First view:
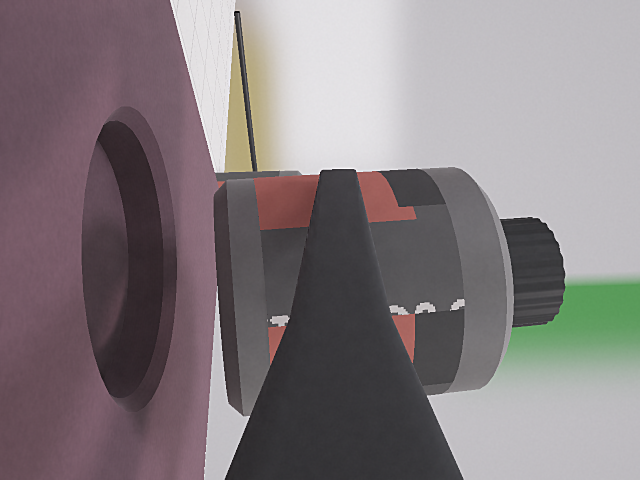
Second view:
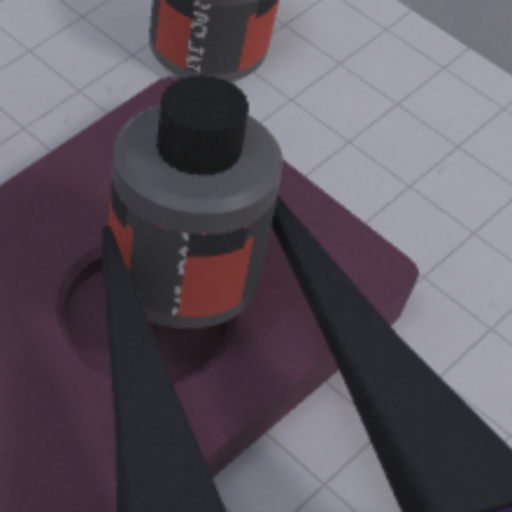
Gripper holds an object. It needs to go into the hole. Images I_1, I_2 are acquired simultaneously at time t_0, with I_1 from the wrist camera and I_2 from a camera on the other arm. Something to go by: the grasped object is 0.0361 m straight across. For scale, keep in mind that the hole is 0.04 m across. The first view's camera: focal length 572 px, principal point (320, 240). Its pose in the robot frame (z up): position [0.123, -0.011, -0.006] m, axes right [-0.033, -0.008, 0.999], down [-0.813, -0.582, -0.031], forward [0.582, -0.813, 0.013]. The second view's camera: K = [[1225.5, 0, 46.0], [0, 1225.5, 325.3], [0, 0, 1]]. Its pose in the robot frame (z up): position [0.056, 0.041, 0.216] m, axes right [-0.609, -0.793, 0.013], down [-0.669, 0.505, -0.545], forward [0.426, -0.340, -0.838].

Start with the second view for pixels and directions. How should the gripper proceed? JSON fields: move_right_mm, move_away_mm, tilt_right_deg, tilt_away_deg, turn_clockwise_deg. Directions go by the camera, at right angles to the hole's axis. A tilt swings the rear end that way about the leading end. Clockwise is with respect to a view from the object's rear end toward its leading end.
{"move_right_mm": -7.0, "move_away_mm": -3.1, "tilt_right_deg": 2, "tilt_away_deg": -8, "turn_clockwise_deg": 0}
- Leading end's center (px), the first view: (222, 297)
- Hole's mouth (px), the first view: (141, 257)
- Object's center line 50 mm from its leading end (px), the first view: (524, 271)
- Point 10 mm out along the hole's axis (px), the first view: (209, 255)
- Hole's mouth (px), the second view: (146, 308)
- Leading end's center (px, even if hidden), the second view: (181, 276)
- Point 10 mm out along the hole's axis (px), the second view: (149, 284)
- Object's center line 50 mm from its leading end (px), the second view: (204, 109)
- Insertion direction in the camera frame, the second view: [-0.01, 0.54, 0.84]
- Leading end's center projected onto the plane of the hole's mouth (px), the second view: (176, 302)
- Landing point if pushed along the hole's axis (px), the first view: (150, 299)
